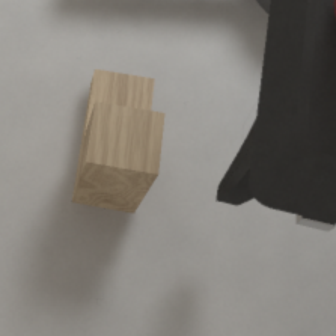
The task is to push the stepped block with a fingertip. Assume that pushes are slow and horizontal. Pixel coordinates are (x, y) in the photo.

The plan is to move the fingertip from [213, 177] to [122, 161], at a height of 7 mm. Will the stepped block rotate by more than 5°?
No.
